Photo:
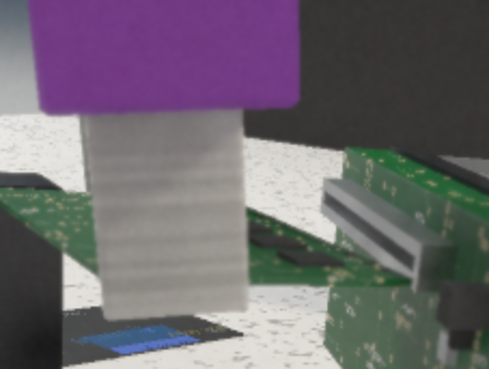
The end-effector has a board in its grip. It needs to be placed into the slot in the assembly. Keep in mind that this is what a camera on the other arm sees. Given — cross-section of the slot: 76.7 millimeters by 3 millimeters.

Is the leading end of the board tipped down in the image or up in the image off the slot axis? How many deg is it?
Up, 1°
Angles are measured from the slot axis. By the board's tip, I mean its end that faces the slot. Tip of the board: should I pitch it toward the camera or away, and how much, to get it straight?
Toward, 17°
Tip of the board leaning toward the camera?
No
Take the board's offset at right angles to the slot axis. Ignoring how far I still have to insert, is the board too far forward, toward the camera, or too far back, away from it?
It's too far forward.
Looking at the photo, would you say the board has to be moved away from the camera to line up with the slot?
Yes
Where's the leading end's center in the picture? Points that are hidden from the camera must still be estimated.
(311, 237)
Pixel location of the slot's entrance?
(362, 225)
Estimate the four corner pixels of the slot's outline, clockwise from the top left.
(324, 190), (414, 256), (412, 272), (323, 203)
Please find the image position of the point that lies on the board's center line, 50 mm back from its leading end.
(70, 229)
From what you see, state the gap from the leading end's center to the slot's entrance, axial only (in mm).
13 mm
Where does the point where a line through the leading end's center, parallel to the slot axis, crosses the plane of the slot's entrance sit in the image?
(374, 241)
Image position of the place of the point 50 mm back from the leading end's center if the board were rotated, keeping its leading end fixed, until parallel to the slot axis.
(58, 221)
